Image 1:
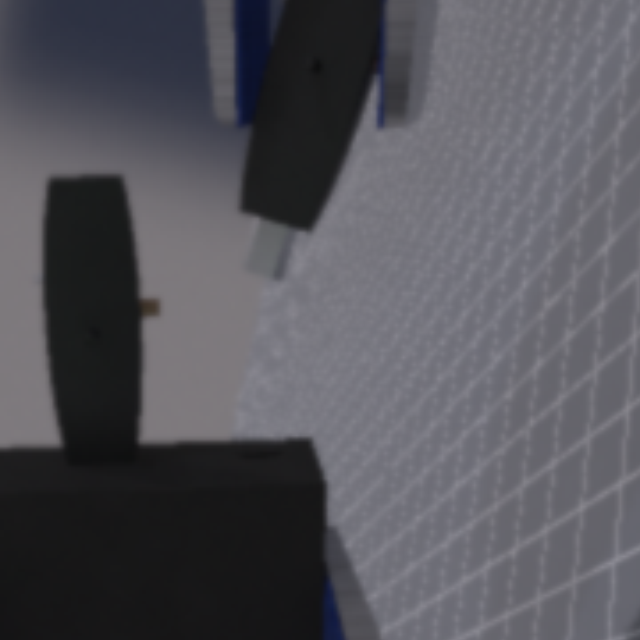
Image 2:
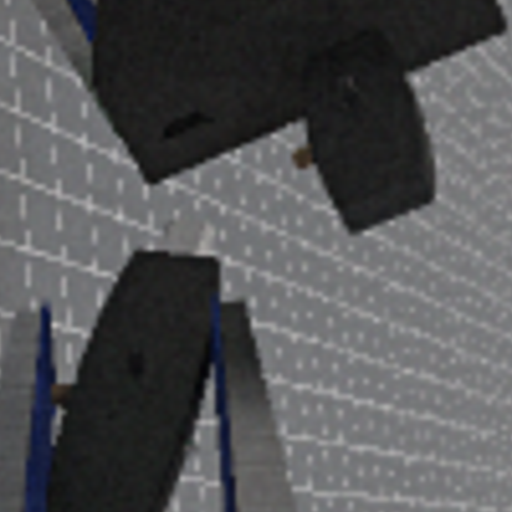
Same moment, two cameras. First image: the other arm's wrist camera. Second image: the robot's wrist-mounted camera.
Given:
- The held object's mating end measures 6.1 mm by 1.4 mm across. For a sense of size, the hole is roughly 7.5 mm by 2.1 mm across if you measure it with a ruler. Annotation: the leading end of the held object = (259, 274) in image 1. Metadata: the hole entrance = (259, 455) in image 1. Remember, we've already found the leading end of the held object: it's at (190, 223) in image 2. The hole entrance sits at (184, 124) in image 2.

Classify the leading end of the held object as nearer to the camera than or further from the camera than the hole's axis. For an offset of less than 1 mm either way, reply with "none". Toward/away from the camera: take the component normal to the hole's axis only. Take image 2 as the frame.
none

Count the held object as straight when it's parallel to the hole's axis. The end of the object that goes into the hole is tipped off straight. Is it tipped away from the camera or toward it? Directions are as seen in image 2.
toward

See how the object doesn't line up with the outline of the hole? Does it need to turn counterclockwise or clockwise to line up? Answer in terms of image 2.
counterclockwise

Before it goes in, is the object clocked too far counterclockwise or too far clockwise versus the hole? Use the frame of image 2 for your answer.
clockwise

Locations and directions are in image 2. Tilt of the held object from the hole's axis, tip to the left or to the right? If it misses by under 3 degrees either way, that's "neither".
Right
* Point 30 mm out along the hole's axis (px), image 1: (259, 243)
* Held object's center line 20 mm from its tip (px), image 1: (305, 122)
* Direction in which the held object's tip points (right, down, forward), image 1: [-0.26, 0.91, 0.31]
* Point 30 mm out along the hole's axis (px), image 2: (192, 242)
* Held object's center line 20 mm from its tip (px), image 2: (152, 345)
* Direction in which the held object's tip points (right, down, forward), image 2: [0.23, -0.68, 0.70]
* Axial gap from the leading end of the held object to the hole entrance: 25.9 mm
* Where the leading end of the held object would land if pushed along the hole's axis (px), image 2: (183, 123)
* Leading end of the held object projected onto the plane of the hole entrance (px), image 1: (259, 455)

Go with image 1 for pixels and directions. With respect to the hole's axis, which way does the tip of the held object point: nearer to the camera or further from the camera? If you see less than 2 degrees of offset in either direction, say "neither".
Nearer

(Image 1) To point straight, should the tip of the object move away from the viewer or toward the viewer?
away
